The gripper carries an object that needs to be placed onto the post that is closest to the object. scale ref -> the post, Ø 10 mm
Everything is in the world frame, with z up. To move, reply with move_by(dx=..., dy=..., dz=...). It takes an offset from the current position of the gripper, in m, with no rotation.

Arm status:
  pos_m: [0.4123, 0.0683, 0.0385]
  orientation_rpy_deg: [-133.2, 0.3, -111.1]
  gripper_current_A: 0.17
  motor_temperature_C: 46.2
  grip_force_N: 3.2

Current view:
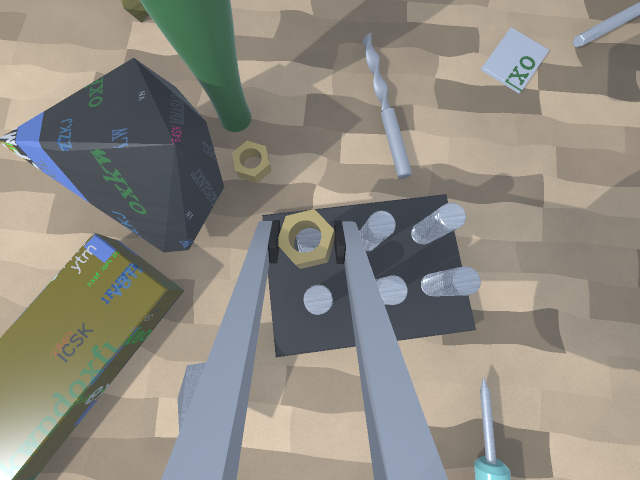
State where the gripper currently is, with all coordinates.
[0.4123, 0.0683, 0.0385]
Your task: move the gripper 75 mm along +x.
move_by(dx=0.0750, dy=0.0000, dz=0.0000)
